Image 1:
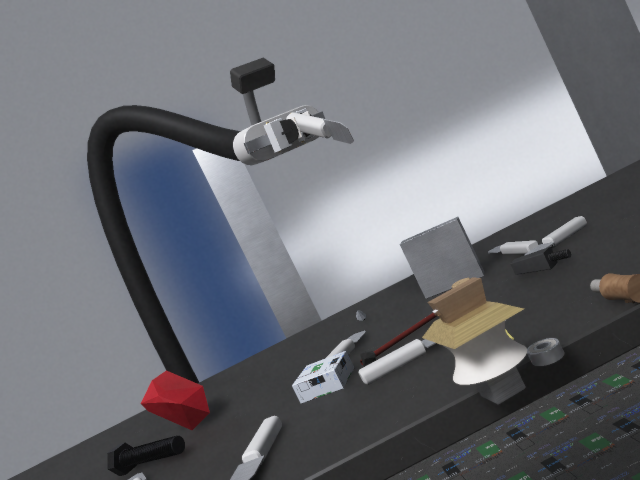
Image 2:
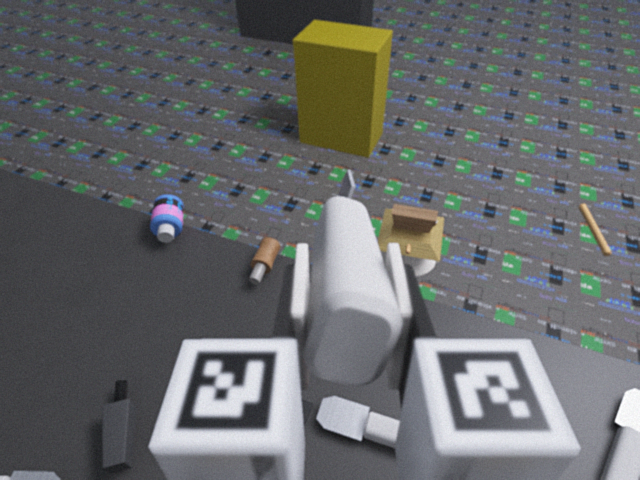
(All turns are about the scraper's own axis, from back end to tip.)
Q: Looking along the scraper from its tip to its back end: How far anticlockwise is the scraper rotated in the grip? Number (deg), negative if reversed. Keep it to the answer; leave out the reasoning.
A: 18
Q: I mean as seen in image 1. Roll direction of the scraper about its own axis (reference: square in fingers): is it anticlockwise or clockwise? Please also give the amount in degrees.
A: 18 deg anticlockwise
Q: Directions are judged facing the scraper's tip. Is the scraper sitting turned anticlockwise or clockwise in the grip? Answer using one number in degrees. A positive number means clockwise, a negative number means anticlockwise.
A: -18
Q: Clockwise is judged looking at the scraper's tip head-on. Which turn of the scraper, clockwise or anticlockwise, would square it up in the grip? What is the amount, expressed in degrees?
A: 18 deg clockwise
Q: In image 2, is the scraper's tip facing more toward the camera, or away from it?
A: away
